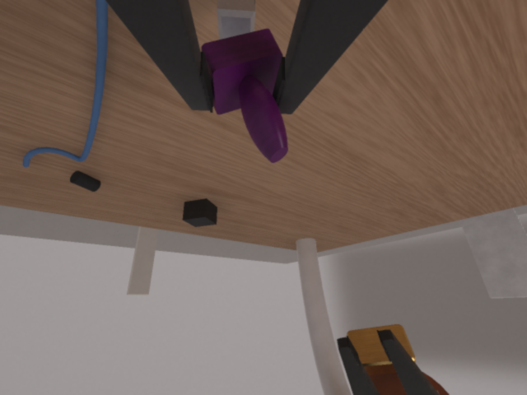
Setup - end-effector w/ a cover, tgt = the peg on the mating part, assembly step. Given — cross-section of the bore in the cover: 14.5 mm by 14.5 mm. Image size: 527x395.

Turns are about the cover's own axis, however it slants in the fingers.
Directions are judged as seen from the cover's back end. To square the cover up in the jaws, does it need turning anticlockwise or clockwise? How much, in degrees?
2 deg anticlockwise
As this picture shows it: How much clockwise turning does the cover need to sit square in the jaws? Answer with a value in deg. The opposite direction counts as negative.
-2
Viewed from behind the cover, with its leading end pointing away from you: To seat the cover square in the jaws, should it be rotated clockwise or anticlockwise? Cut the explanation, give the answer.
Anticlockwise
